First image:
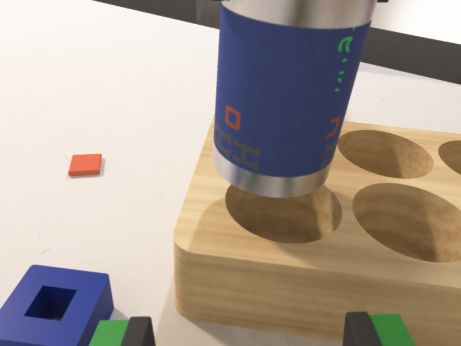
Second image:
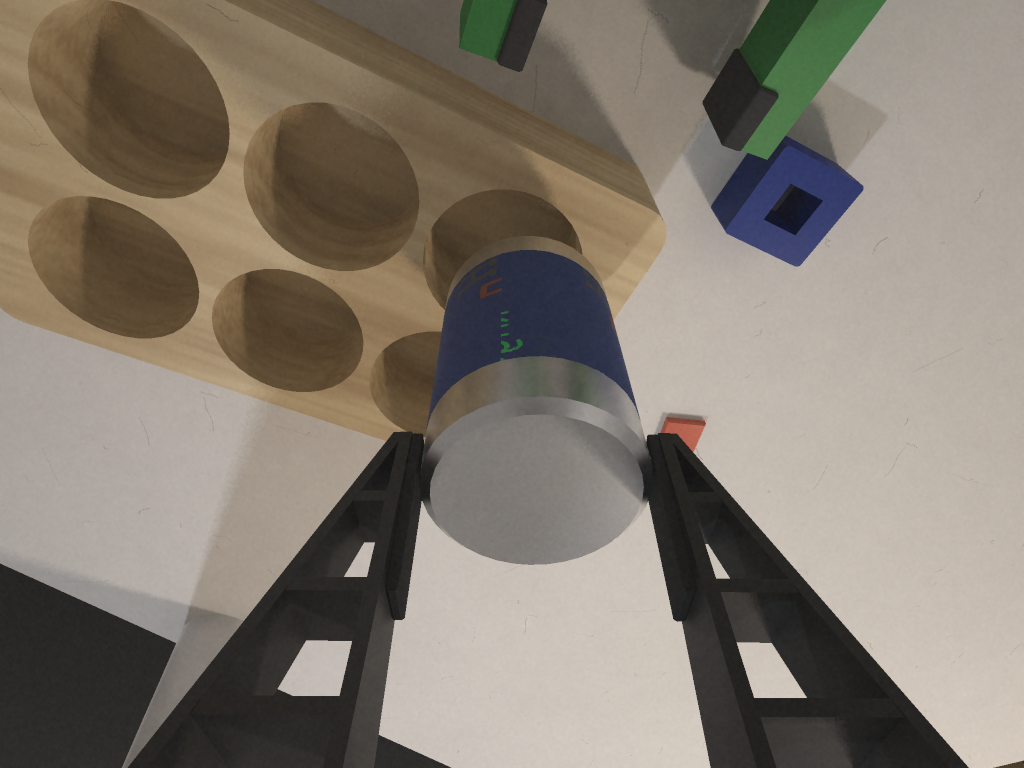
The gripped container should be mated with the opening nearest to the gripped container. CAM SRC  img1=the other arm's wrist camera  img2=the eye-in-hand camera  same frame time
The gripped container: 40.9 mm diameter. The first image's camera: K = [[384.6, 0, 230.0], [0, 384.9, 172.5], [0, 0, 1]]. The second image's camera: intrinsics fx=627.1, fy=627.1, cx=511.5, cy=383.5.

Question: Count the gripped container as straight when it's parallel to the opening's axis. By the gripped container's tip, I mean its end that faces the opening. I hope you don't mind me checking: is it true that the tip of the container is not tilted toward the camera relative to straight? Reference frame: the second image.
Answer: Yes
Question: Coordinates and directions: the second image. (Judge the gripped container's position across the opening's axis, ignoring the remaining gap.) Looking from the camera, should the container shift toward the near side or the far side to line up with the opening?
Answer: Near side
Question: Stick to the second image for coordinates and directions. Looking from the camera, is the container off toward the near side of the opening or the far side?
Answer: Far side
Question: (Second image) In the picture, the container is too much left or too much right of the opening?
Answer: Too much right
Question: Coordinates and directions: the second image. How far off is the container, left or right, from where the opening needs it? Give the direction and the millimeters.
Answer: 6.1 mm right
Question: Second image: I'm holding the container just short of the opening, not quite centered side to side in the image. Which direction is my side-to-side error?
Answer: Rightward.
